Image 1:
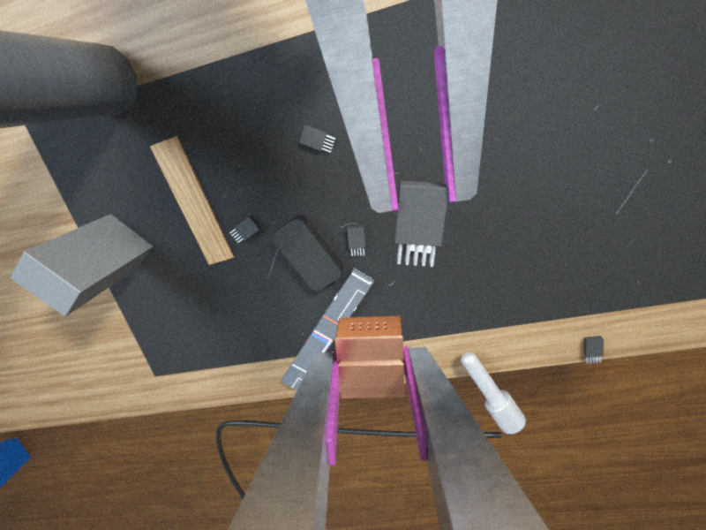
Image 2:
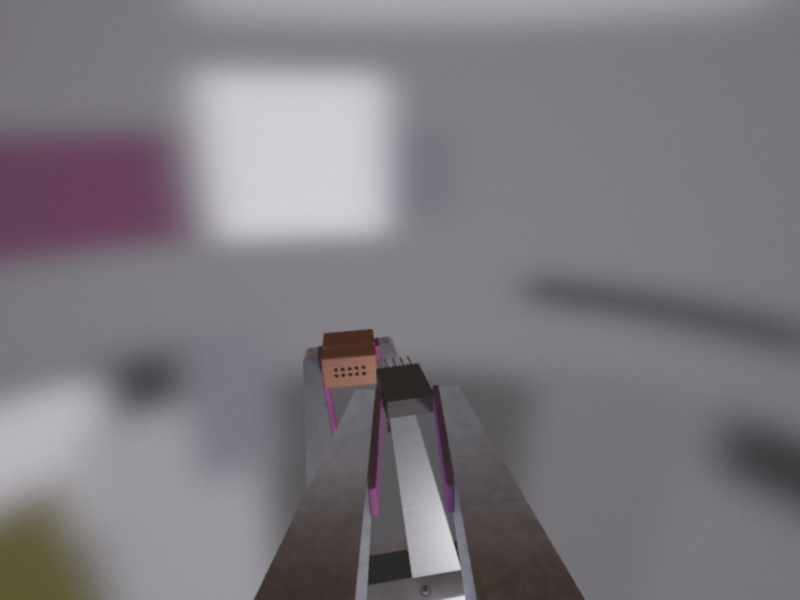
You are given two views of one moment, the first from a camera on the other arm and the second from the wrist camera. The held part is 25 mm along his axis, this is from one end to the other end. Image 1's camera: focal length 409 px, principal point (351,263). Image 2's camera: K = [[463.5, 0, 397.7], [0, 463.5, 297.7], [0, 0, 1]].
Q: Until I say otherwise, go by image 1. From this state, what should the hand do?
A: Tilt the held part's rear end 7 degrees left, pivoting on its tip. Move the held part 15.0 mm left and 11.1 mm toward the camera. Then guide it straight in.

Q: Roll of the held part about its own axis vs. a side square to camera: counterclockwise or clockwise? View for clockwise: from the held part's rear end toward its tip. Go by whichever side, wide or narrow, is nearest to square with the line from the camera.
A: counterclockwise
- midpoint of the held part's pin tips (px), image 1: (415,263)
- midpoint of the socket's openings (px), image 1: (369,326)
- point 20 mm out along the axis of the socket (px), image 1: (365,266)
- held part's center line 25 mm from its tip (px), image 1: (423,184)
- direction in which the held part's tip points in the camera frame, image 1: [-0.04, 0.91, 0.41]
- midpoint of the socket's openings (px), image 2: (349,371)
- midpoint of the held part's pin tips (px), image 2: (392,362)
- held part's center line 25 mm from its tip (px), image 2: (410,407)
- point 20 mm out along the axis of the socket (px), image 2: (350,402)
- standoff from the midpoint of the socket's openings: 15.8 mm
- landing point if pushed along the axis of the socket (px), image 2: (389,341)
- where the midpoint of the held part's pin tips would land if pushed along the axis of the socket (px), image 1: (415,307)

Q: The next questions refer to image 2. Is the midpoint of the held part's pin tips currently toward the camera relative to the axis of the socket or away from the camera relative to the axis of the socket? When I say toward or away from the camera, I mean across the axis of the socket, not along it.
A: toward

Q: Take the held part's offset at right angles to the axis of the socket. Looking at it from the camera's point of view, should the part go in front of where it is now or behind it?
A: behind
